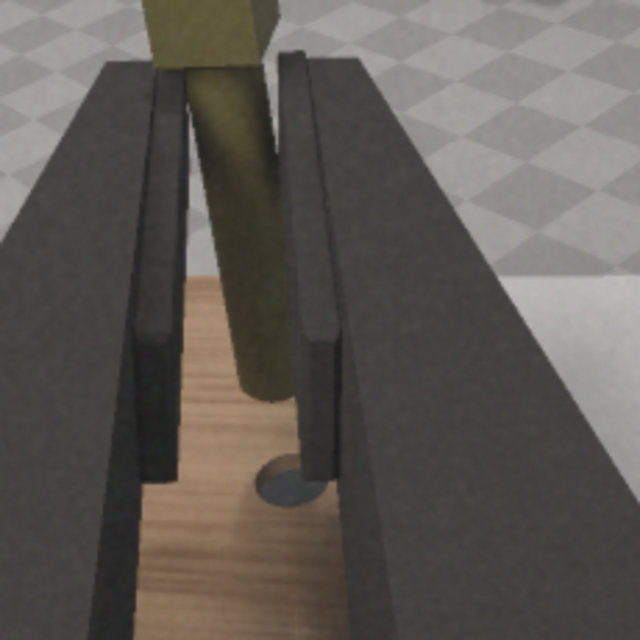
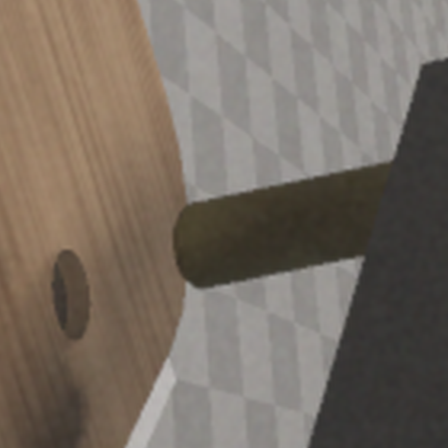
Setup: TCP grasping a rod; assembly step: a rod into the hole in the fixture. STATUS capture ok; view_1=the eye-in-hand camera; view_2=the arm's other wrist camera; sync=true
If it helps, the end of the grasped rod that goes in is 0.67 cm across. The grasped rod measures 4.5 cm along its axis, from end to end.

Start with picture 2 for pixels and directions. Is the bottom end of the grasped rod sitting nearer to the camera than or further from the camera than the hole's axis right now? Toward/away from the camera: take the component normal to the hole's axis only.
further

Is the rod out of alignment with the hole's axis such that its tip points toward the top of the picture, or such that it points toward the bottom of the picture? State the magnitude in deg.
0 deg
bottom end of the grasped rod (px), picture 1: (276, 384)
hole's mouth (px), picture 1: (292, 479)
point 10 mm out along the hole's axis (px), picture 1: (276, 391)
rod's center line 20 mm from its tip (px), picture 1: (244, 195)
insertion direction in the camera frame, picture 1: [0.16, 0.91, 0.38]
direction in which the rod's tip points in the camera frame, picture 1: [0.15, 0.91, 0.38]
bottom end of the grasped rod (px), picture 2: (184, 248)
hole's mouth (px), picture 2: (71, 294)
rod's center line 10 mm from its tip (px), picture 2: (306, 223)
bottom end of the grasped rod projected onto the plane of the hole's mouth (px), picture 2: (79, 271)
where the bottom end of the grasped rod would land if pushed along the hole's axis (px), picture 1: (290, 460)
